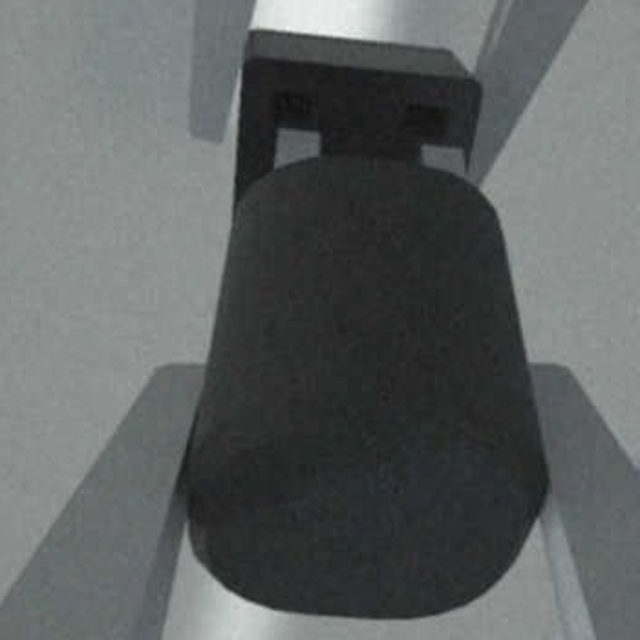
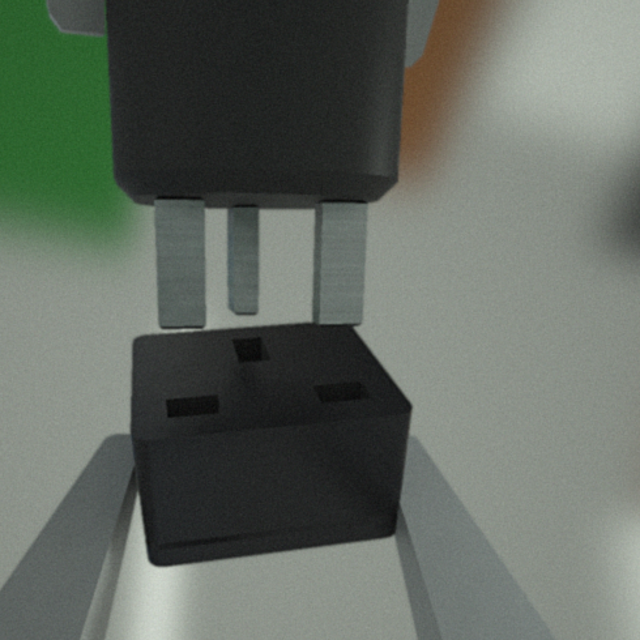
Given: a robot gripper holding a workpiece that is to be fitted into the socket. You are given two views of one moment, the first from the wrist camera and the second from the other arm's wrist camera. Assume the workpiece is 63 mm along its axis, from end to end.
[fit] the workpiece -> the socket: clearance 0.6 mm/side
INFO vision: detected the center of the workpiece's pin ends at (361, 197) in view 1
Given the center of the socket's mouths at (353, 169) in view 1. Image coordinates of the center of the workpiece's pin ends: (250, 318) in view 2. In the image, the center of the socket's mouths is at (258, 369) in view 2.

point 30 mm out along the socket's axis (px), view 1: (372, 243)
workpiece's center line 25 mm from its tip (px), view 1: (361, 303)
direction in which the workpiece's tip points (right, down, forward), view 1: [0.01, -0.69, 0.72]
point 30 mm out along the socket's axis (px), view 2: (255, 171)
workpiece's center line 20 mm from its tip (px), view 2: (250, 182)
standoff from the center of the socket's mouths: 8.0 mm
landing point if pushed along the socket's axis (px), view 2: (250, 364)
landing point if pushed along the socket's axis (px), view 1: (356, 180)

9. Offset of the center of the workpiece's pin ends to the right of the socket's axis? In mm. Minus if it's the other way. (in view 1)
+0.1

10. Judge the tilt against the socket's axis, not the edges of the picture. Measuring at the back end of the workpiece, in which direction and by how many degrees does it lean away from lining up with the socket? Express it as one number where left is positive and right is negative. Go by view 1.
+9°

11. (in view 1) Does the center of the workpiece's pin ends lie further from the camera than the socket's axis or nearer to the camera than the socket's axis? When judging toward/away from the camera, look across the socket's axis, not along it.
further

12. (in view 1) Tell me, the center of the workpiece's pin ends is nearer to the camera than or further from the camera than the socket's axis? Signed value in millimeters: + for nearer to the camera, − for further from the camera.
-2.0

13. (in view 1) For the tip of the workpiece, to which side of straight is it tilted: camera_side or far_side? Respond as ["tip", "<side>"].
["tip", "camera_side"]

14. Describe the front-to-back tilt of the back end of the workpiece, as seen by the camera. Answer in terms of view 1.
Leaning away from the camera

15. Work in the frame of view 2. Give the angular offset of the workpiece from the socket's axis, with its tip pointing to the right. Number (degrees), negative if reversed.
-1

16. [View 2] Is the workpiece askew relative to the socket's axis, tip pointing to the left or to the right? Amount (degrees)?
1° left

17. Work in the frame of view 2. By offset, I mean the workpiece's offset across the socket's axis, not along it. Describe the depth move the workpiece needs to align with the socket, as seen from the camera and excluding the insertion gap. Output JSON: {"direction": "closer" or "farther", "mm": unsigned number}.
{"direction": "closer", "mm": 1.6}

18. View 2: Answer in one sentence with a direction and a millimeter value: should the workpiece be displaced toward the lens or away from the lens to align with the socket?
It should be displaced 1.6 mm toward the lens.
